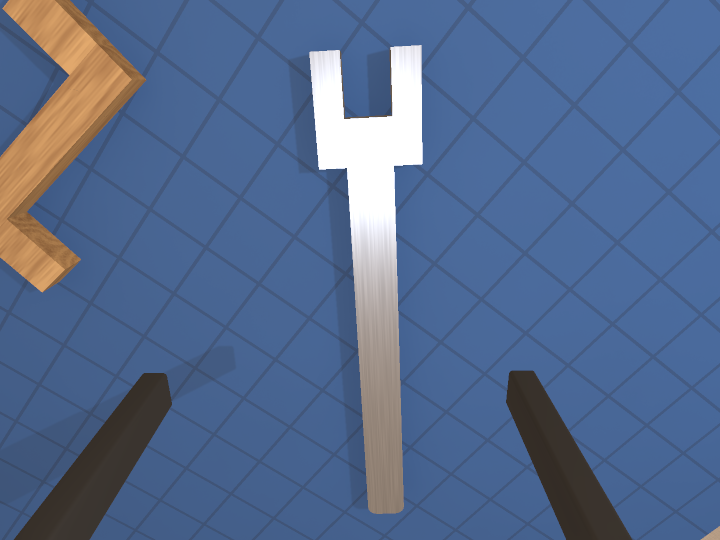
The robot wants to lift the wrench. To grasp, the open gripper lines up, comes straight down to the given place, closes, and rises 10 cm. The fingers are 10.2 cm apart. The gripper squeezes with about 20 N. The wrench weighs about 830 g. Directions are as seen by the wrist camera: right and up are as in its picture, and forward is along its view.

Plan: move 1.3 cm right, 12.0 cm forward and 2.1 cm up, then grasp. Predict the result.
The fingers miss it, and close on air.

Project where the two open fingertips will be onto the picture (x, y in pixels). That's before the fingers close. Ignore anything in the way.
[278, 298] and [464, 296]
